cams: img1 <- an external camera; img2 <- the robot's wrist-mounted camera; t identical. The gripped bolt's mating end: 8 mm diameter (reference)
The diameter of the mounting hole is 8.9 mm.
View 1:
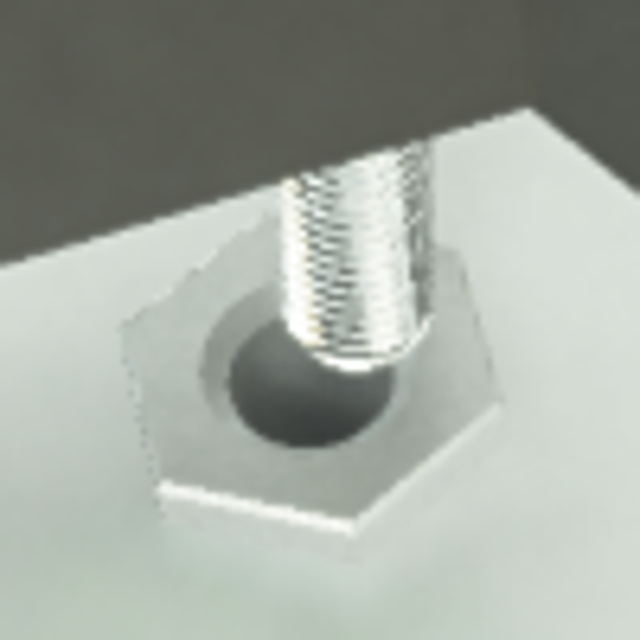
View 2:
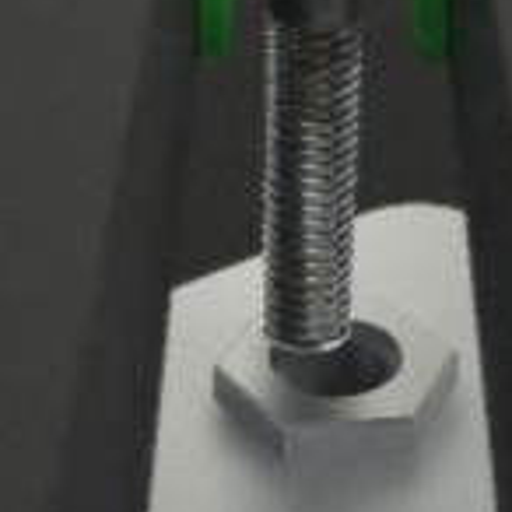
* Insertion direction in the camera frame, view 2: [0.00, 0.95, 0.32]
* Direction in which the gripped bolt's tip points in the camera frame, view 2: [-0.03, 0.97, 0.25]
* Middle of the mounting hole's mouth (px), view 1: [309, 363]
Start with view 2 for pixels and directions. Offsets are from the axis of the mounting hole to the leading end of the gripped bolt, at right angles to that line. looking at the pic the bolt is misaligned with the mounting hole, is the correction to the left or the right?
to the right
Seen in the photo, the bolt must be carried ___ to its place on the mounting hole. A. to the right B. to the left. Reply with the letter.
A
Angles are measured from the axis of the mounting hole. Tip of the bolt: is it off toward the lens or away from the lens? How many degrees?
Toward the lens, 4°
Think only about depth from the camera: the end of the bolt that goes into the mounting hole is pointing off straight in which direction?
Toward the camera
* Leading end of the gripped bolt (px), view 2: [306, 332]
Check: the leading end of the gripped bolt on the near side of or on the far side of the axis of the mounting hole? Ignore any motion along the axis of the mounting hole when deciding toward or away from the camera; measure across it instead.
Far side
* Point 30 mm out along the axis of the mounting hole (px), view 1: [243, 0]
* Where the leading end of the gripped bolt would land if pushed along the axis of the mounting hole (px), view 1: [359, 315]
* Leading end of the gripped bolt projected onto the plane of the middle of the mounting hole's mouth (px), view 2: [306, 336]
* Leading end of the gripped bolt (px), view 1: [358, 310]
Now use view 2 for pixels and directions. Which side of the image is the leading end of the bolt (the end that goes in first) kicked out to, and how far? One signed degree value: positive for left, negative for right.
2°
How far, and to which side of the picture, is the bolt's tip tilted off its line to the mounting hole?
2° to the left
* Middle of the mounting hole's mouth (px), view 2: [336, 356]
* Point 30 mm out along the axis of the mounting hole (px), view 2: [336, 38]
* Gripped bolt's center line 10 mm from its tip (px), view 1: [354, 200]
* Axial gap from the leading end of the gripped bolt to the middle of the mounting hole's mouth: 0.0004 m
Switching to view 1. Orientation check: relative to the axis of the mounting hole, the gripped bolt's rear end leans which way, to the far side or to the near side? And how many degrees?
Near side, 2°
